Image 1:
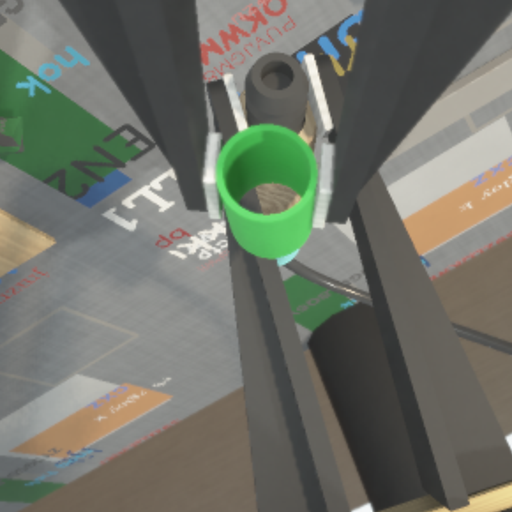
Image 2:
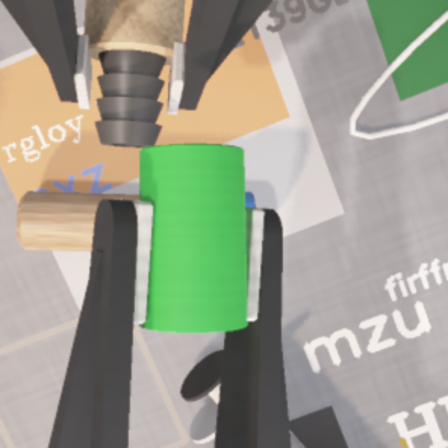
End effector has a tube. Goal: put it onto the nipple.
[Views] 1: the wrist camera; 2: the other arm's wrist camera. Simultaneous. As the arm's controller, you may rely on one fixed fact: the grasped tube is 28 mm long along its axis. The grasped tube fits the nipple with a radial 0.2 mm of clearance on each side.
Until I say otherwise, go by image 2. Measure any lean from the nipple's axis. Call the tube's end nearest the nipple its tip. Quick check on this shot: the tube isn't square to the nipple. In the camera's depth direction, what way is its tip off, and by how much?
Away from the camera, 3.0°
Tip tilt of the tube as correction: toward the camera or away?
As correction, the tip should be tilted 3.0° toward the camera.
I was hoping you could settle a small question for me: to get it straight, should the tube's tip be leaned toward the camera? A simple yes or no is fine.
Yes
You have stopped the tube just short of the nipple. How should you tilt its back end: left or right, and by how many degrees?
Left, 3.4°
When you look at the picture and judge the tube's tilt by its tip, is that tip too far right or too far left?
The tip is too far left.
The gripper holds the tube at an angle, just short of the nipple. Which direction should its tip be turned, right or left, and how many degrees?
Right, 3.4 degrees
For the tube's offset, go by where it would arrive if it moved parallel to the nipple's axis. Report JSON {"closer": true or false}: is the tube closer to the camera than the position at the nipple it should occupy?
{"closer": true}
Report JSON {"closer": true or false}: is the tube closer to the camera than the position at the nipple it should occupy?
{"closer": true}
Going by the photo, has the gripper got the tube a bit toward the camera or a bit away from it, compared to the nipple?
A bit toward the camera, 32 mm.
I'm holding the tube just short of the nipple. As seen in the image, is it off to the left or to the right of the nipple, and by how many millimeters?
To the right, 12 mm
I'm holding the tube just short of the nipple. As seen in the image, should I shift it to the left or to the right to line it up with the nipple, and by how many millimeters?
To the left, 12 mm
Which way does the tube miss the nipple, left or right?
right
